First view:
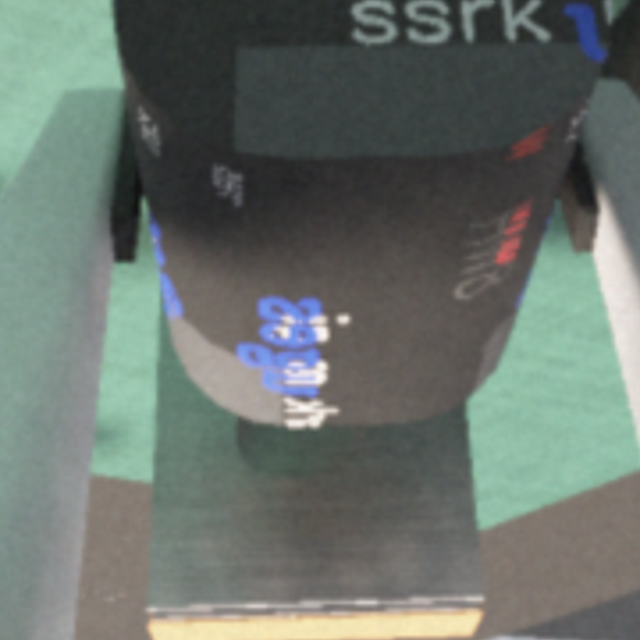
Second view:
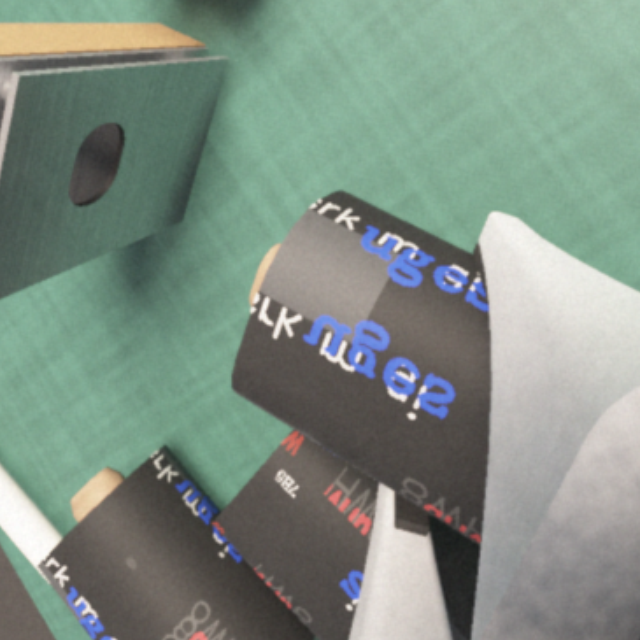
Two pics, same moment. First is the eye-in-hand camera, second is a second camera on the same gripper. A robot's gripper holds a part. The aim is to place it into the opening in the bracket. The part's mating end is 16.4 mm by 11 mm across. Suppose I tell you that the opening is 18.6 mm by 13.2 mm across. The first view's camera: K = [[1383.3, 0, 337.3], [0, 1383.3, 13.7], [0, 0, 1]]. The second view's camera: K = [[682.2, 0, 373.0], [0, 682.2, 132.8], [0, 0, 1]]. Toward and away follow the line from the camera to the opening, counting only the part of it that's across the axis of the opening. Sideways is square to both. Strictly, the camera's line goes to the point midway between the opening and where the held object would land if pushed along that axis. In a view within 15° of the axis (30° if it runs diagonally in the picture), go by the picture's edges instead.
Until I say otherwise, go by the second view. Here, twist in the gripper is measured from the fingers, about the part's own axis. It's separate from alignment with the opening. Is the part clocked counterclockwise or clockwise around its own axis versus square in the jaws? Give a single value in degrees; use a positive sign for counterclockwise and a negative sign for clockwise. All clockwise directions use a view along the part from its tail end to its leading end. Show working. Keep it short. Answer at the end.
Across its leading end, its midline runs from (256, 303) to (276, 245)
Square in the fingers, that would run from (256, 303) to (276, 245)
So it's rolled about 0°
=> 0
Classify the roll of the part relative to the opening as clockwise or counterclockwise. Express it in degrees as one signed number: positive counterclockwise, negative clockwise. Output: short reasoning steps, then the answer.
Across its leading end, its midline runs from (256, 303) to (276, 245)
Matched to the opening, that would run from (256, 303) to (276, 245)
So it's rolled about 0°
=> 0
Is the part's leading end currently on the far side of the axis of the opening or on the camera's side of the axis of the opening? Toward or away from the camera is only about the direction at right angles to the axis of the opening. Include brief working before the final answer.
The second view: leading end at (266, 274), opening at (97, 164)
The first view: leading end at (339, 304), opening at (300, 431)
Let g be the gap along the axis, d the offset away from the second view's camera, and s the offset downward in the second view
s ≈ 2.9 mm
In the second view it looks 36.0 mm out along the axis: 0.82 g + 0.57 d - 0.01 s = 36.0
In the first view it looks 14.7 mm out along the axis: 0.31 g + 0.83 d - 0.46 s = 14.7
Solving: g = 41.2 mm, d = 3.9 mm
=> Far side
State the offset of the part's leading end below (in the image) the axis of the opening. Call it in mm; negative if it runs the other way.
2.9
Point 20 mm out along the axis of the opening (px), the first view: (301, 382)
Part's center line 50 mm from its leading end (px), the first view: (353, 84)
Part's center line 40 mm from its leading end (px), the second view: (460, 381)
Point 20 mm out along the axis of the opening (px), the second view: (177, 207)
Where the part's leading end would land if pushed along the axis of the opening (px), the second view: (100, 182)
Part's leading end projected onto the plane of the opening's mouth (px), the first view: (331, 416)
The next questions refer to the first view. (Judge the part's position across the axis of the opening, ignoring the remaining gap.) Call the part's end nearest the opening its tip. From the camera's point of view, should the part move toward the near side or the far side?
Toward the near side.
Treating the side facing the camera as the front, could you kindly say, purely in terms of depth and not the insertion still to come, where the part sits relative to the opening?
Behind it
